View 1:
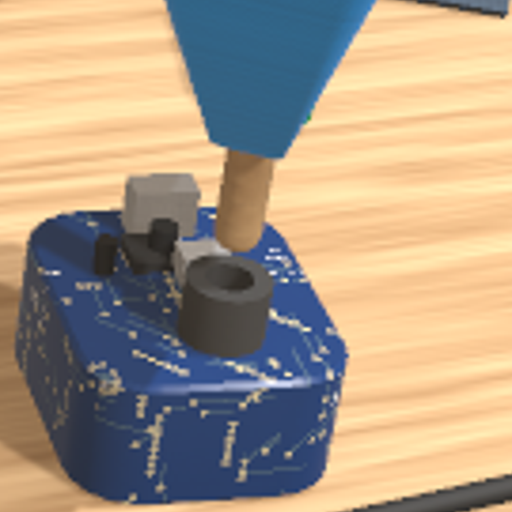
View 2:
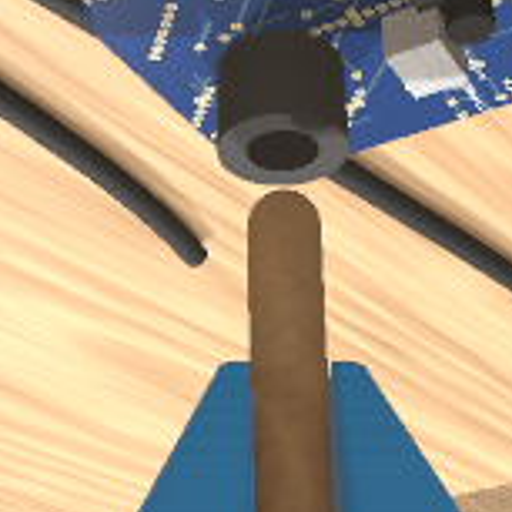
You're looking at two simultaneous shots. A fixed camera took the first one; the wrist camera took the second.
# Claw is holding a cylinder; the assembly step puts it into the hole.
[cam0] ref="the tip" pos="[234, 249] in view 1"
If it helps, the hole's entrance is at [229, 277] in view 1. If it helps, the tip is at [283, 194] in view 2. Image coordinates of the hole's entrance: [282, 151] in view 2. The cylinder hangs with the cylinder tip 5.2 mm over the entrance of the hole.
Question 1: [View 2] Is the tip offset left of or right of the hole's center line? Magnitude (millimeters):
Left, 0.1 mm

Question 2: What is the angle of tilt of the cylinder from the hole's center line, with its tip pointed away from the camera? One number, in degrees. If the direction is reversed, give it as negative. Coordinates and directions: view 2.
0

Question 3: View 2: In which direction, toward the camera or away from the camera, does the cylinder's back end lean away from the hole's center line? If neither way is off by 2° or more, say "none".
none
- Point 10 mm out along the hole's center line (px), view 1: [239, 221]
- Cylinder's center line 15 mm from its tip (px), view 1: [249, 163]
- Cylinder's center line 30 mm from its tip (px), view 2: [291, 484]
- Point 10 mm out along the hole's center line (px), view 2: [285, 237]
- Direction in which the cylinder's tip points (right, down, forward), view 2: [0.00, -0.89, 0.45]
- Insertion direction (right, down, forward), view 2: [0.00, -0.89, 0.45]
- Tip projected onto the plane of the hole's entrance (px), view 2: [281, 151]
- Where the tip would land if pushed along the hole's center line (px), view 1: [229, 277]
